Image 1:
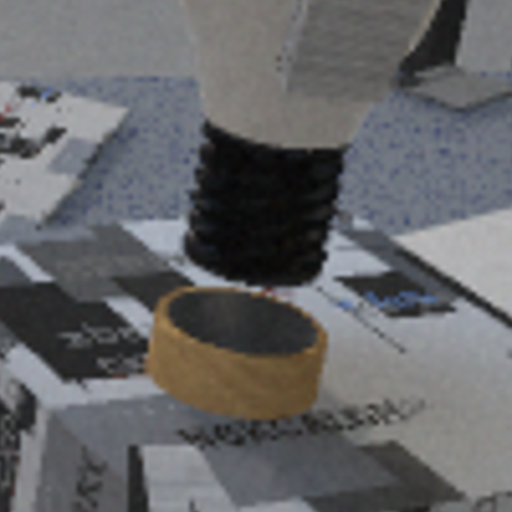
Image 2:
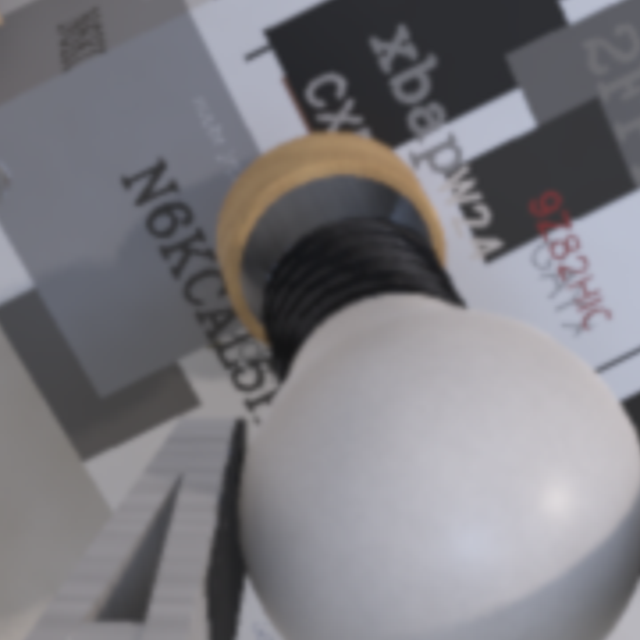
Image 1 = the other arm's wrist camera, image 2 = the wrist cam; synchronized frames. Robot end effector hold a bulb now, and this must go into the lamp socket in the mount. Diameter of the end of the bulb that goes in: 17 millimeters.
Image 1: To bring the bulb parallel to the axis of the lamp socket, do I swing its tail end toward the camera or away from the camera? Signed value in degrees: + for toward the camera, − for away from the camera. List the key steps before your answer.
If it were straight, the bulb would be seen about 68° from end-on
It's seen about 68° from end-on
Its tail end leans 68 - 68 = 0°
Answer: 0

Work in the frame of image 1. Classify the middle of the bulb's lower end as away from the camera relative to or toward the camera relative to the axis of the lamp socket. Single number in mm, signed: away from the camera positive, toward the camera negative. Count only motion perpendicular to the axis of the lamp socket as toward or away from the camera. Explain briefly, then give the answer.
Image 1: leading end at (251,260), lamp socket at (241,321)
Image 2: leading end at (353,300), lamp socket at (338,266)
Let g be the gap along the axis, d the offset away from image 1's camera, and s the offset to the right in image 1
s ≈ -0.2 mm
In image 1 it looks 7.1 mm out along the axis: 0.92 g + 0.4 d = 7.1
In image 2 it looks 0.1 mm across the axis (right is positive): 0.83 d - 0.56 s = 0.1
Solving: g = 7.7 mm, d = 0.0 mm
Answer: 0.0
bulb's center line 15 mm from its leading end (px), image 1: (275,139)
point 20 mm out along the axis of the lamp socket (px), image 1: (272,162)
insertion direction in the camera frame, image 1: [-0.13, 0.92, 0.36]
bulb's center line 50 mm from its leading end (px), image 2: (494,627)
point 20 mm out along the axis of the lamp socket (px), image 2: (380,367)
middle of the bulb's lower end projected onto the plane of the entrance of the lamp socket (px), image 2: (338,264)
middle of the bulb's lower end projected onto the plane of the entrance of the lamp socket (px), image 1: (240,321)
